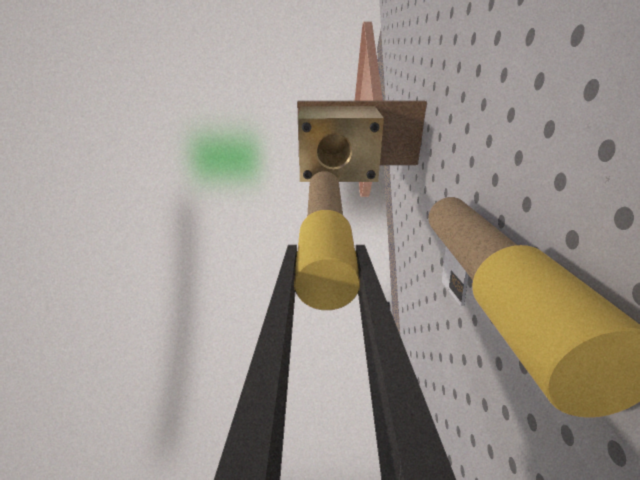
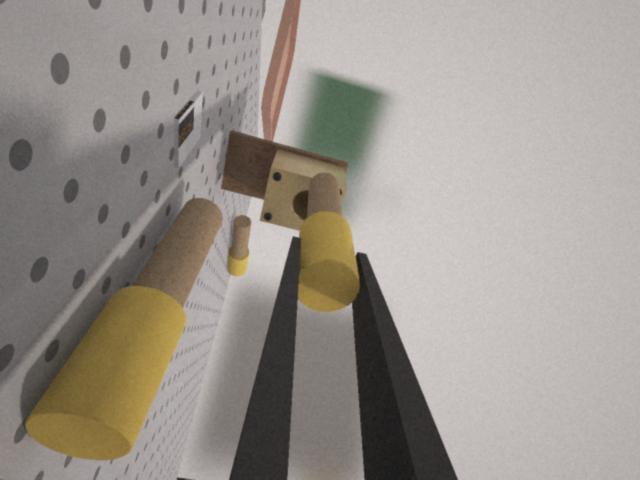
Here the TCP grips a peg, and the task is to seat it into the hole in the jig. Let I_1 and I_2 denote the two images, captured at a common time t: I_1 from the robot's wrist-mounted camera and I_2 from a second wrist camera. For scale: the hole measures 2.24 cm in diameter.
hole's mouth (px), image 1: [333, 151]
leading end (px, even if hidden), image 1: [324, 185]
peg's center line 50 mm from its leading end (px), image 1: [325, 218]
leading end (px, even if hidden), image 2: [324, 186]
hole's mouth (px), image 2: [307, 205]
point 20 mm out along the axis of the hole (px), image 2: [306, 218]
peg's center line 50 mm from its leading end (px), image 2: [325, 219]
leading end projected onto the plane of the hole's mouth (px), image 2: [324, 182]
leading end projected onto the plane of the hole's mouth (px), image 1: [324, 180]

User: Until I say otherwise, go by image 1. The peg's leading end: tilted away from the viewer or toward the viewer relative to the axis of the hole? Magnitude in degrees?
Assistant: 0°

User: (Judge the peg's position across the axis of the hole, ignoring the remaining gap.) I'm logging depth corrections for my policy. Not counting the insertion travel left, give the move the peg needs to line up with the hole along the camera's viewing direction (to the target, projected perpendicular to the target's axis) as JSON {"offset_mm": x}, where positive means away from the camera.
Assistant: {"offset_mm": -19.9}

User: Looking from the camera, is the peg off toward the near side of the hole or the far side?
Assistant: Far side

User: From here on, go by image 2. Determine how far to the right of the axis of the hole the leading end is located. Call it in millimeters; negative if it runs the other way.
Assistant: 11.0

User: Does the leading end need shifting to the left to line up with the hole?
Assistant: yes
